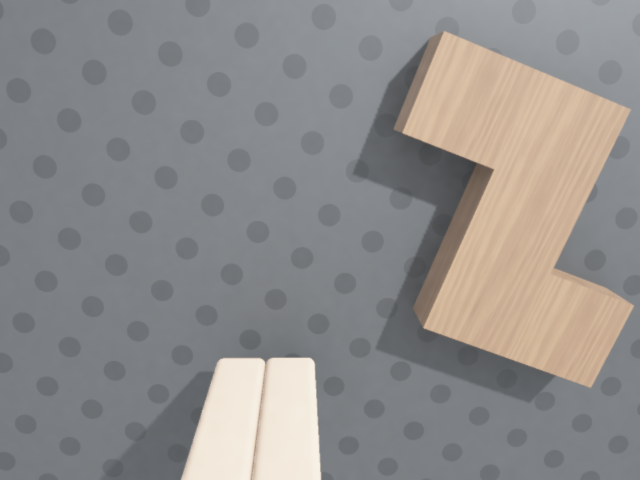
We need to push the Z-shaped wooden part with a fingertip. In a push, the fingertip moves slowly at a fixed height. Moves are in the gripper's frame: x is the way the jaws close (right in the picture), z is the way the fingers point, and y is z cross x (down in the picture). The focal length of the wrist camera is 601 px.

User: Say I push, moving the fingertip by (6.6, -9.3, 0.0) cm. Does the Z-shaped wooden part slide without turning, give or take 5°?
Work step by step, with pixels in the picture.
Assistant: The push goes from (266, 382) to (514, 51).
In the picture, it goes mostly up.
The center of mass is at (512, 217).
The push's line passes left of the center of mass.
Pushing up, left of the center of mass, turns it clockwise.
Answer: No.

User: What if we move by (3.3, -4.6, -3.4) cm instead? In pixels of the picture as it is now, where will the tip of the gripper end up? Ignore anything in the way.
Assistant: (403, 260)
